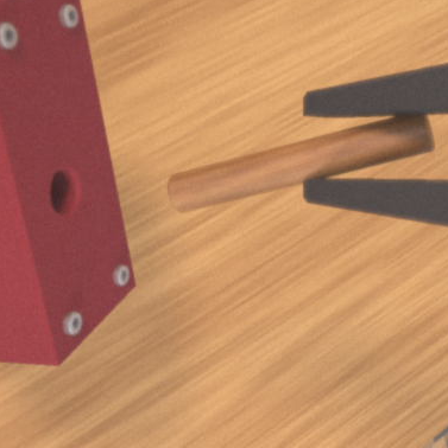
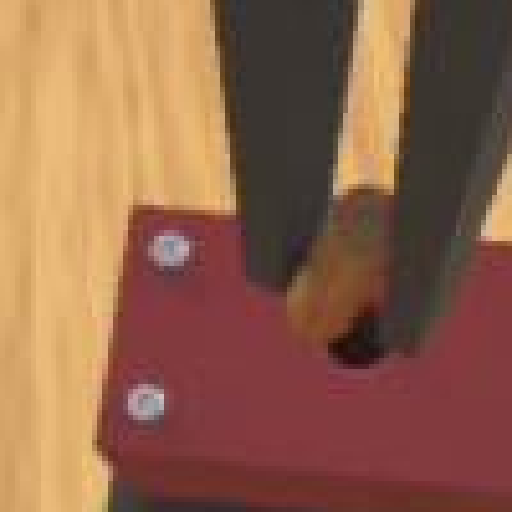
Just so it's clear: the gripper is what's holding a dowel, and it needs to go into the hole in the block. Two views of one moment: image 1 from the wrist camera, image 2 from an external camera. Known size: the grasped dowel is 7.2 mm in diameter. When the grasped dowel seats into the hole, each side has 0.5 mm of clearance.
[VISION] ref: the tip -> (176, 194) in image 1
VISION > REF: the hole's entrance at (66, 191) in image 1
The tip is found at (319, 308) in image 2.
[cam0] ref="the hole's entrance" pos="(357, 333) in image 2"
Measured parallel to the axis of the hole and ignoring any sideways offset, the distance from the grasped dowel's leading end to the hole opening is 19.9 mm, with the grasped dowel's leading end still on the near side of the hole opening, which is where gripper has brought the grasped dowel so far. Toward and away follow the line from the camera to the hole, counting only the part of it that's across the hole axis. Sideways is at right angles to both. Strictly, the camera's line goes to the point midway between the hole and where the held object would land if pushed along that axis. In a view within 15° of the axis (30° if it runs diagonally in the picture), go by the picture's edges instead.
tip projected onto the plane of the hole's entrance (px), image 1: (77, 193)
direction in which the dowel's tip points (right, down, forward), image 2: [-0.13, 0.08, 0.99]
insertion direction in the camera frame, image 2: [0.08, 0.20, 0.98]
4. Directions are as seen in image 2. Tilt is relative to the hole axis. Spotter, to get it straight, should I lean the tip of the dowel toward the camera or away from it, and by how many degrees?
Toward the camera, 11°
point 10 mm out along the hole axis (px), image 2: (347, 308)
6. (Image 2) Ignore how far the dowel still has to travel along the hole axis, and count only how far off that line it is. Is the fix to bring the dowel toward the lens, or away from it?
Away from the lens, 2.0 mm.
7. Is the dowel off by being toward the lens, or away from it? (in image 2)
Toward the lens, 2.0 mm.
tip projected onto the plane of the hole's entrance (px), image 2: (340, 358)
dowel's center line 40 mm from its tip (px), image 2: (358, 236)
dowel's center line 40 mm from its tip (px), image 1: (391, 139)
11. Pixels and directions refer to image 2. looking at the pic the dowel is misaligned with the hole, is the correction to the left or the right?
to the right
